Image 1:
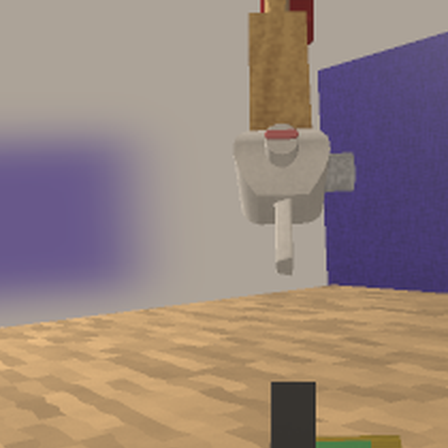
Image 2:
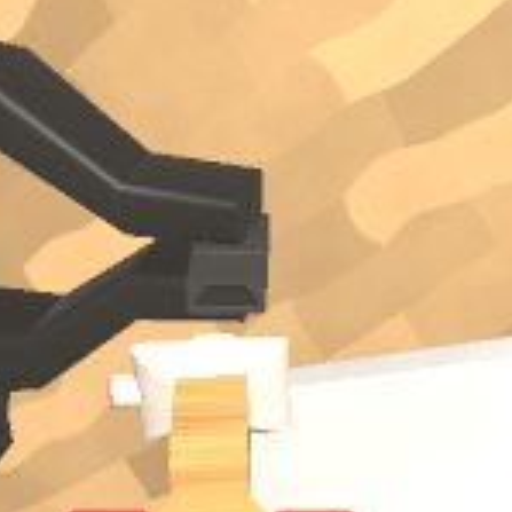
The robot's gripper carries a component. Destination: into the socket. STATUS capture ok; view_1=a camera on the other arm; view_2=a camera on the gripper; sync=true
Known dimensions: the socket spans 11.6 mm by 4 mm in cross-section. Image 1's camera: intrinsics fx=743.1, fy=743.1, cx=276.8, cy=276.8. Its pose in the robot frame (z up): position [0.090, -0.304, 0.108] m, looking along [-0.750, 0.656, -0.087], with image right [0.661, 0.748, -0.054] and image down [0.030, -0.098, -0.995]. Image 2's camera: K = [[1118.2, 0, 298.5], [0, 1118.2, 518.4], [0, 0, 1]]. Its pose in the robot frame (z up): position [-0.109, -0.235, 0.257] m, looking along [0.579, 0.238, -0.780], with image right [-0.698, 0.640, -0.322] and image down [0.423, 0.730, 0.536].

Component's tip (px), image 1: (284, 267)
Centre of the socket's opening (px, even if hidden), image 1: (293, 386)
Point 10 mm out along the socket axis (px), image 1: (293, 325)
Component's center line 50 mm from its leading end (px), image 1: (277, 12)
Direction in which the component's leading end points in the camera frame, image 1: [0.03, 0.96, -0.29]
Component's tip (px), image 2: (213, 341)
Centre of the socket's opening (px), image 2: (226, 296)
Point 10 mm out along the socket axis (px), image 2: (223, 322)
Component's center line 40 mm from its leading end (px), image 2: (211, 470)
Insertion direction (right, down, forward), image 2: [0.00, -0.61, 0.79]
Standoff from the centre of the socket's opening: 19.7 mm
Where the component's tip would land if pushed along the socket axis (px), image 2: (220, 289)
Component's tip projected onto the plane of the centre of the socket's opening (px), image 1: (284, 385)
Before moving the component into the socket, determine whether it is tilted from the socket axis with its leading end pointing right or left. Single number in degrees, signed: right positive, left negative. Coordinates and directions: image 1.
+1.8
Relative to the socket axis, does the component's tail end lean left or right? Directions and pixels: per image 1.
Left
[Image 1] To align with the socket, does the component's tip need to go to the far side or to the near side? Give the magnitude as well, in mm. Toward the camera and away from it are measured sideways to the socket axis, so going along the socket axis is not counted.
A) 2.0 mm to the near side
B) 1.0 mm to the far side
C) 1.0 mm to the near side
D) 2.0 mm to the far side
B
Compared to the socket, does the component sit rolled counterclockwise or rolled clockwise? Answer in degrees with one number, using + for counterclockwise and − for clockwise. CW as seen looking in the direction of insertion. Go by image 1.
+1.4
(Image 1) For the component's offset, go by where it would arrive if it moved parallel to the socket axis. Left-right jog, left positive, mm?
-1.5 mm
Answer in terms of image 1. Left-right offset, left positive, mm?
1.5 mm
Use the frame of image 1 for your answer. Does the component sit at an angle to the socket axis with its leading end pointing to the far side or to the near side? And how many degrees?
Near side, 3.2°
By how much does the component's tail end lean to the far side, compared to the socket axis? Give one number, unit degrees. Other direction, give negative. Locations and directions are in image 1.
+3.2
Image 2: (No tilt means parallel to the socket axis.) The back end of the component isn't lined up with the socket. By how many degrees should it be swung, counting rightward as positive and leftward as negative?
-2.9°
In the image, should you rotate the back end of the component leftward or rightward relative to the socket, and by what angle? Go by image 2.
Leftward, 2.9°
